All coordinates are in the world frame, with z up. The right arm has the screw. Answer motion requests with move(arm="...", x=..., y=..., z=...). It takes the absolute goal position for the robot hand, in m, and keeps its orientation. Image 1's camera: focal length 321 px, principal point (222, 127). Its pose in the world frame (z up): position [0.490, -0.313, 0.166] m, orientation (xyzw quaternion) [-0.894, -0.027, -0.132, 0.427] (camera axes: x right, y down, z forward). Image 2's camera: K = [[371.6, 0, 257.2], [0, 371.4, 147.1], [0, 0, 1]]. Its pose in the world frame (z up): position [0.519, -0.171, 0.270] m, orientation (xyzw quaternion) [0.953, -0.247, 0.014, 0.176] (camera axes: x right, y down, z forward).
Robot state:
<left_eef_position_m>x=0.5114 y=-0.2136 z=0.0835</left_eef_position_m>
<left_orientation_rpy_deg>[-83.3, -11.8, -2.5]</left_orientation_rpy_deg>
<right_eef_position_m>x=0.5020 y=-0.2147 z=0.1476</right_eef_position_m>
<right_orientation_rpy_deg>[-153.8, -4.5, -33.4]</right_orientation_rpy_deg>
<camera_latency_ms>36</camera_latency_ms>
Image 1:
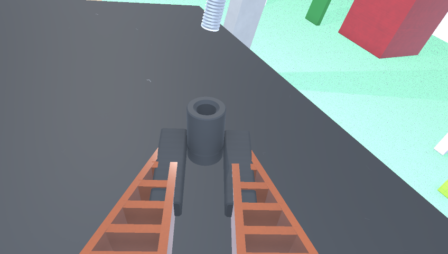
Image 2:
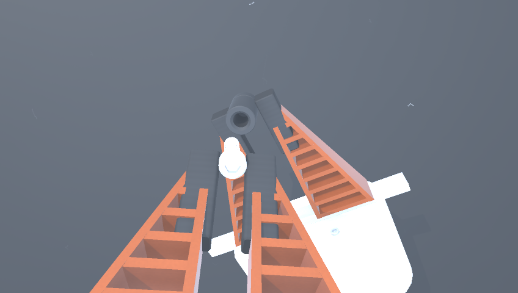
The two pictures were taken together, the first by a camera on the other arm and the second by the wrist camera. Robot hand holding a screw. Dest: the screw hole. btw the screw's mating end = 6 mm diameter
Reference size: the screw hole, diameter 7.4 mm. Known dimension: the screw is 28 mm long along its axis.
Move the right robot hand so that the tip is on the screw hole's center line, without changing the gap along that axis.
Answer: move(arm="right", x=0.5016, y=-0.2159, z=0.1475)
